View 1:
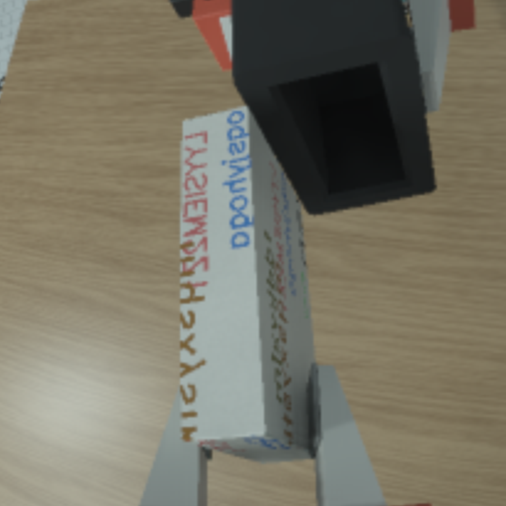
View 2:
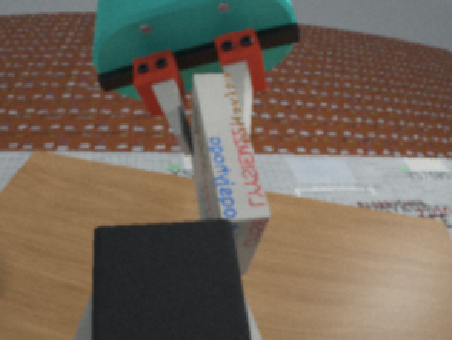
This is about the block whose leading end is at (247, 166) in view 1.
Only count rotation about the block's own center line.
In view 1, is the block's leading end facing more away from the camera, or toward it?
away
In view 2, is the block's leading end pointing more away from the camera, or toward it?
toward
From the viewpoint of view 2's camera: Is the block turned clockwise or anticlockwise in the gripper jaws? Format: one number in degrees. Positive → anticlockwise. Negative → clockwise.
-17
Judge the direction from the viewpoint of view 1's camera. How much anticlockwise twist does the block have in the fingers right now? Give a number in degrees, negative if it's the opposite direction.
17
